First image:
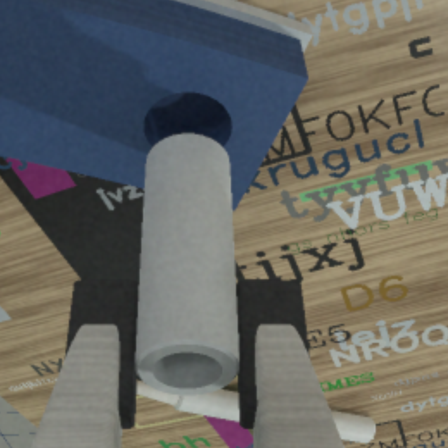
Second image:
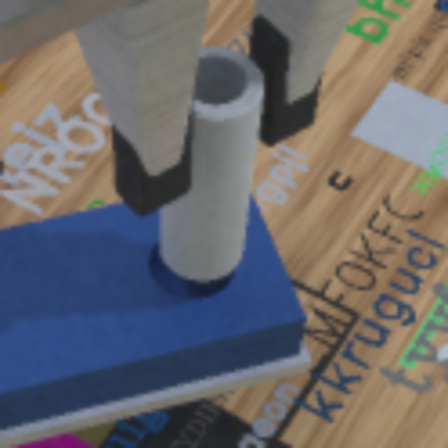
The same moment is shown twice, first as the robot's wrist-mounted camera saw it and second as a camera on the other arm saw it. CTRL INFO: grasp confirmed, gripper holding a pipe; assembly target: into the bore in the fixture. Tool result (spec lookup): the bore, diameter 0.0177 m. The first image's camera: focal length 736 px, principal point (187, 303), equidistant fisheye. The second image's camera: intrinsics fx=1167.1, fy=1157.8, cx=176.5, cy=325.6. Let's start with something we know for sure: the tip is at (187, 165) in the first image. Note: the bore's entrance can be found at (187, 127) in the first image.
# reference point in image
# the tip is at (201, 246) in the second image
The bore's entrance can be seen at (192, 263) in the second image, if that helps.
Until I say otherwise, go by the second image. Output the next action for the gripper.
Move the pipe 2 mm left and 2 mm away from the camera. Then push it straight in.
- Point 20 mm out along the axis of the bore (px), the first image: (187, 197)
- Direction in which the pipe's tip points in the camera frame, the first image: [0.00, -0.80, 0.59]
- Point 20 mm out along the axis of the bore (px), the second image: (195, 200)
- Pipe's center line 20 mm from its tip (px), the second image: (206, 182)
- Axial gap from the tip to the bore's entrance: 8 mm
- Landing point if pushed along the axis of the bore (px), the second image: (200, 271)
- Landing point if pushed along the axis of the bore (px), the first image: (187, 137)
